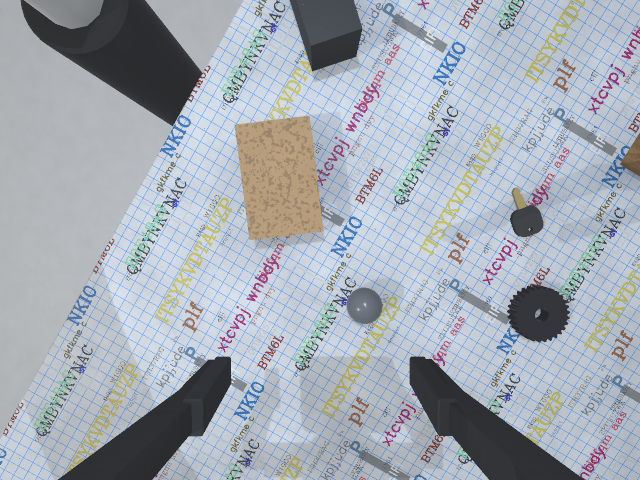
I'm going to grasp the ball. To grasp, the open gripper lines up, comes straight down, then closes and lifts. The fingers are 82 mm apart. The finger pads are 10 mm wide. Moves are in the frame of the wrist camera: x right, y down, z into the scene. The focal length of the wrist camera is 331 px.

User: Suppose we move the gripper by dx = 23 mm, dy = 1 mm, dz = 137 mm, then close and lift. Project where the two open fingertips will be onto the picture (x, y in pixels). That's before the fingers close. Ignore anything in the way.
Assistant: (299, 310) and (393, 310)

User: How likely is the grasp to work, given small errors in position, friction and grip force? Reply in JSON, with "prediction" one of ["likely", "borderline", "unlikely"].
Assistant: {"prediction": "likely"}

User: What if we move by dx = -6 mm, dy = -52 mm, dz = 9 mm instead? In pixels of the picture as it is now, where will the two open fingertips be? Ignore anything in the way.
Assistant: (224, 257) and (392, 257)

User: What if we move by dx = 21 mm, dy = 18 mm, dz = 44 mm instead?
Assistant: (286, 371) and (425, 371)
